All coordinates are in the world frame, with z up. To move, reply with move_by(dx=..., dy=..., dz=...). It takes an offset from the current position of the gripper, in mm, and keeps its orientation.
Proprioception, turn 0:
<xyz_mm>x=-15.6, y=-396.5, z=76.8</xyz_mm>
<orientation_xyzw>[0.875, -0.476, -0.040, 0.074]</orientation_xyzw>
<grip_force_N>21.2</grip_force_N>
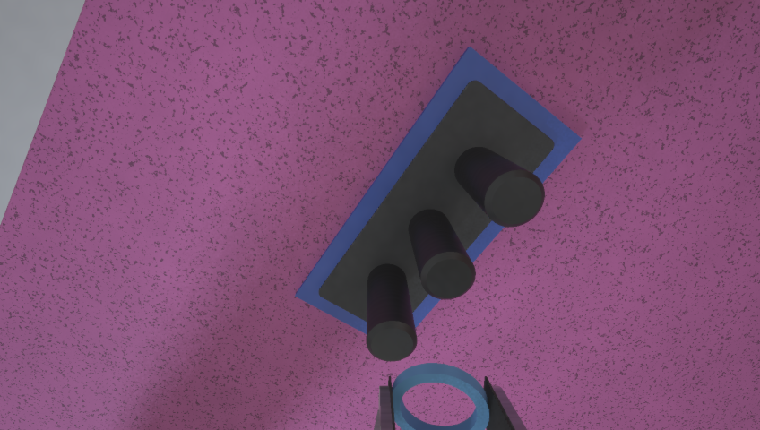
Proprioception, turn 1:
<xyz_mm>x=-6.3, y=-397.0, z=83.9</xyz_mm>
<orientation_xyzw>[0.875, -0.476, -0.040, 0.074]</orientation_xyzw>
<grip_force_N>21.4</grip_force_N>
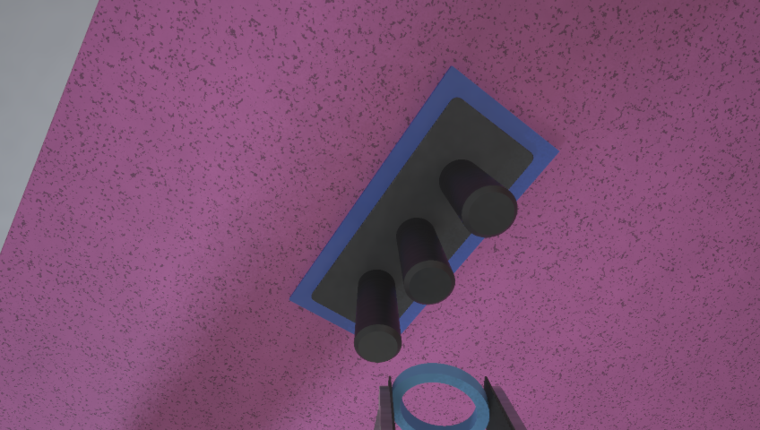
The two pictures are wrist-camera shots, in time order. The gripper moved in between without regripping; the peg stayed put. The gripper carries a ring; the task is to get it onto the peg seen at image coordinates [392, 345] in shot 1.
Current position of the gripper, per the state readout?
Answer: x=-6.3, y=-397.0, z=83.9
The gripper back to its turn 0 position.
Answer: move_by(dx=-9.3, dy=0.5, dz=-7.1)
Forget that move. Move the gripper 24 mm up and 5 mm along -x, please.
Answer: move_by(dx=-5.0, dy=0.0, dz=24.0)
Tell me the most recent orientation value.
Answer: [0.875, -0.476, -0.040, 0.074]
